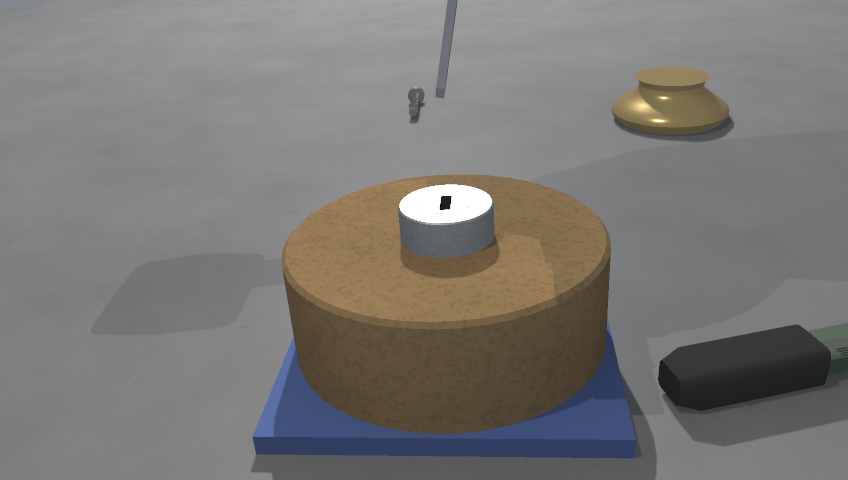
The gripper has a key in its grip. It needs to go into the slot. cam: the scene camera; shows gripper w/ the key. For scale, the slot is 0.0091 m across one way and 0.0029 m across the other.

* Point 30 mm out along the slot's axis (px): (439, 95)
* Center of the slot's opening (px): (445, 202)
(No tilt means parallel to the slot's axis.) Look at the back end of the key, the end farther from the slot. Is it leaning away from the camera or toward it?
Away
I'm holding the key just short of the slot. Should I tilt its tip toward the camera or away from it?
Away from the camera.
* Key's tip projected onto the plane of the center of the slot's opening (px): (445, 202)
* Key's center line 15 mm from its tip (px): (447, 37)
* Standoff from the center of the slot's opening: 29.6 mm
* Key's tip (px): (439, 96)
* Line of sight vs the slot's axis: 66°
